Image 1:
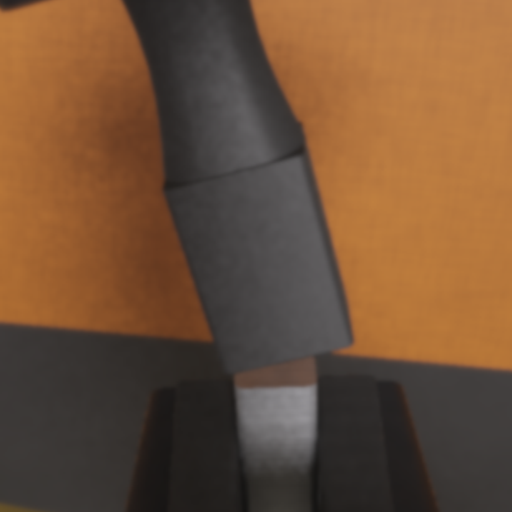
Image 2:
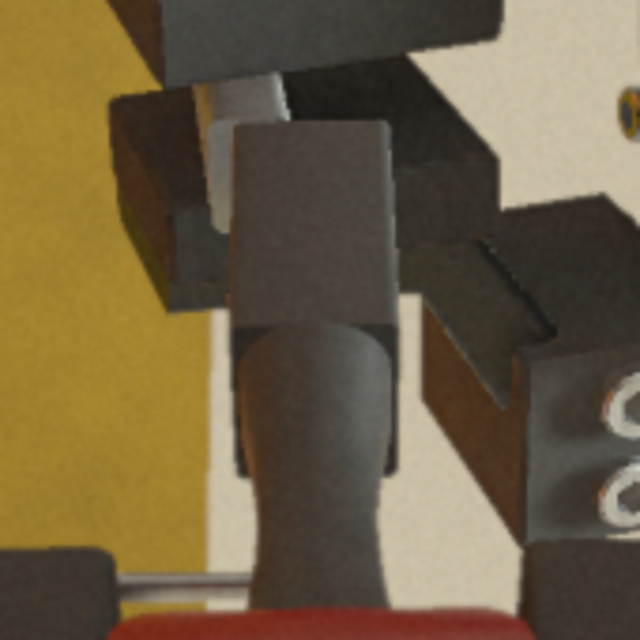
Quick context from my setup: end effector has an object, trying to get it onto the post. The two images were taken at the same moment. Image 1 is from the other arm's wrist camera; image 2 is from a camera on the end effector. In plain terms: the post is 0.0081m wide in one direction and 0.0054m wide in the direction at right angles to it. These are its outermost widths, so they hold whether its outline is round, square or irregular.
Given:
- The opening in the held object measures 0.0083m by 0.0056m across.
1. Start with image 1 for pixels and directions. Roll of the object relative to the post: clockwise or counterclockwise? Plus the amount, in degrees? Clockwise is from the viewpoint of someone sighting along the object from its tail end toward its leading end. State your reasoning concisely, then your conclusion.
Across its leading end, its midline runs from (225, 351) to (351, 322)
Matched to the post, that would run from (225, 351) to (351, 322)
So it's rolled about 0°
Final answer: 0°

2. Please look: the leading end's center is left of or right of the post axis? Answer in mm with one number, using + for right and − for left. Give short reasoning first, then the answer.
Leading end at (288, 337), post at (275, 371)
Gap along the axis ≈ 6.4 mm
Pushed straight on, it lands at (289, 391)
Its miss has a component of 13.7 px right
Scale that way ≈ 10.17 px/mm
Offset = 13.7 / 10.17 = 1.3 mm
Final answer: 1.3

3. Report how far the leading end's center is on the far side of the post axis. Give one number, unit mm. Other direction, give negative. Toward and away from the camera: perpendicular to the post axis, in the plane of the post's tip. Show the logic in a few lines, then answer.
Image 1: leading end at (288, 337), post at (275, 371)
Image 2: leading end at (312, 196), post at (251, 175)
Let g be the gap along the axis, d the offset away from image 1's camera, and s the offset to the right in image 1
s ≈ 1.3 mm
In image 1 it looks 3.1 mm out along the axis: 0.8 g + 0.6 d - 0.01 s = 3.1
In image 2 it looks 3.4 mm across the axis (right is positive): -0.99 d + 0.14 s = 3.4
Solving: g = 6.3 mm, d = -3.3 mm
Final answer: -3.3

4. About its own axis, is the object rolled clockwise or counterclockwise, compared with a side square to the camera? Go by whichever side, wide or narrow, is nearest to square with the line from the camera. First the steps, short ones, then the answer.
Across its leading end, its midline runs from (225, 351) to (351, 322)
Square to the camera, that would run from (226, 355) to (350, 318)
So it's rolled about 7° clockwise
Final answer: clockwise

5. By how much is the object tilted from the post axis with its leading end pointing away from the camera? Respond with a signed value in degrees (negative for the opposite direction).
-6

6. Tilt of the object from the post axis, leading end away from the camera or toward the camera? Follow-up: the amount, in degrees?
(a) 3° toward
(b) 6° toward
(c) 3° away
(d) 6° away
b
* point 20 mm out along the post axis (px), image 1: (269, 190)
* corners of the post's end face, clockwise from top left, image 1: (235, 356), (314, 354), (317, 386), (234, 389)
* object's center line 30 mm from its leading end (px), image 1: (194, 21)
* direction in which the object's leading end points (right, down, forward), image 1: [0.27, 0.85, 0.44]
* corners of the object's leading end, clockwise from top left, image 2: (232, 119), (389, 116), (387, 268), (239, 271)
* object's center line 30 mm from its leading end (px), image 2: (317, 558)
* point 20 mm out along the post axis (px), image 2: (279, 325)
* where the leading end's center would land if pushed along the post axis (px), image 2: (301, 153)

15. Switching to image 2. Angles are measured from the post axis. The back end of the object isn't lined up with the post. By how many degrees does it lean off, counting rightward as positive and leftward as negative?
-8°

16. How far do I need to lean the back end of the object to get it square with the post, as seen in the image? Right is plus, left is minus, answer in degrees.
8°
